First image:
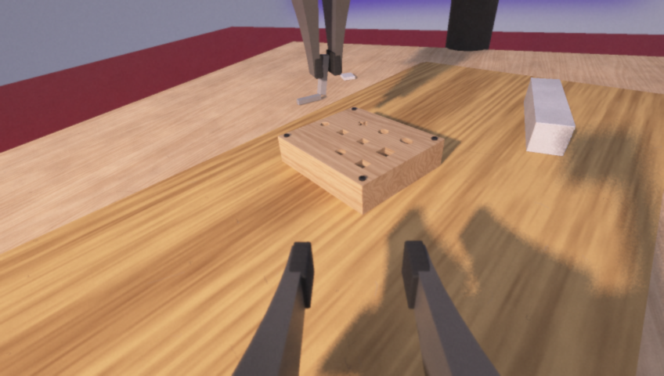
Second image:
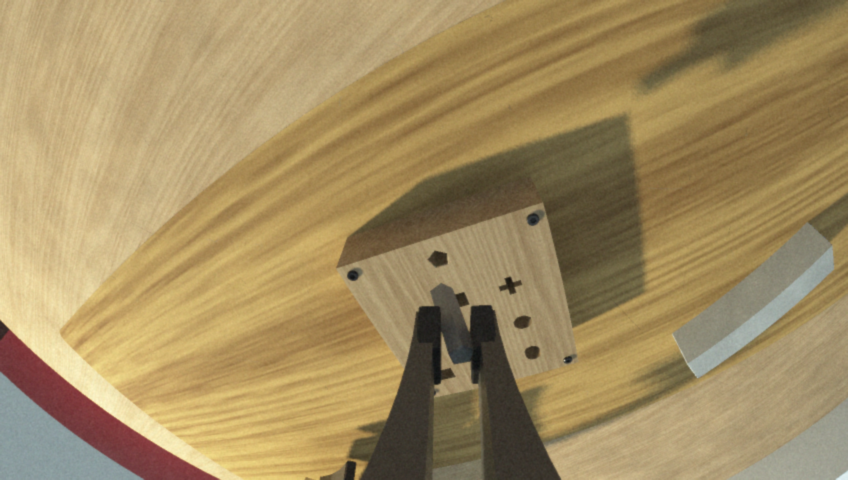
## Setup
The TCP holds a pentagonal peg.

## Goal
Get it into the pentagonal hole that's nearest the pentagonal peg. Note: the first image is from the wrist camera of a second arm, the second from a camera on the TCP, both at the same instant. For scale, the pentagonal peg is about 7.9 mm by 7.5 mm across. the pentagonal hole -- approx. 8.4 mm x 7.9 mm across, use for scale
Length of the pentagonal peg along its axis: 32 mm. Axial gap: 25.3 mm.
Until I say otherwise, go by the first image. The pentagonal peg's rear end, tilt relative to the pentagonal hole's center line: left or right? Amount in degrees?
Right, 10°
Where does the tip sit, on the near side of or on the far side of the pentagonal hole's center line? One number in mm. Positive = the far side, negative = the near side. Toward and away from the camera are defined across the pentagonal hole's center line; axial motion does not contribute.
5
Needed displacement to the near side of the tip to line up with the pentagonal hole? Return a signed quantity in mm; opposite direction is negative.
5
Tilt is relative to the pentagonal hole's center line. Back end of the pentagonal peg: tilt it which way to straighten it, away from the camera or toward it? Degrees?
Toward the camera, 8°
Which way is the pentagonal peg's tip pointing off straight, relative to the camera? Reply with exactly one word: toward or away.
toward
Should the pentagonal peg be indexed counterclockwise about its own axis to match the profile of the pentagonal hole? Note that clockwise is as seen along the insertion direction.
Yes
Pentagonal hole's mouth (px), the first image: (324, 124)
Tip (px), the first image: (321, 94)
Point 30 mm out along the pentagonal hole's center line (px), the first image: (321, 90)
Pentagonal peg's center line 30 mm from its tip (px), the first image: (324, 56)
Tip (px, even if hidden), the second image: (441, 291)
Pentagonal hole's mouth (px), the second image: (438, 259)
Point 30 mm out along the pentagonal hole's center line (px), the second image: (438, 310)
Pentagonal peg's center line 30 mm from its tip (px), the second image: (461, 352)
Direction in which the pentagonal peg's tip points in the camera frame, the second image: [-0.15, -0.47, 0.87]
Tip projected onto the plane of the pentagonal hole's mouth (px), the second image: (441, 249)
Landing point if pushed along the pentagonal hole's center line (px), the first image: (324, 121)
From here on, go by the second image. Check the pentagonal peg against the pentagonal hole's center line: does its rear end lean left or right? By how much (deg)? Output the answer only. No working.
Right, 11°
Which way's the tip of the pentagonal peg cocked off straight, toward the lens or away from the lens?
Away
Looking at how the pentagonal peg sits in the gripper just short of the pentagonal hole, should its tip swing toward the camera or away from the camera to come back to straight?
Its tip should swing 5° toward the camera.
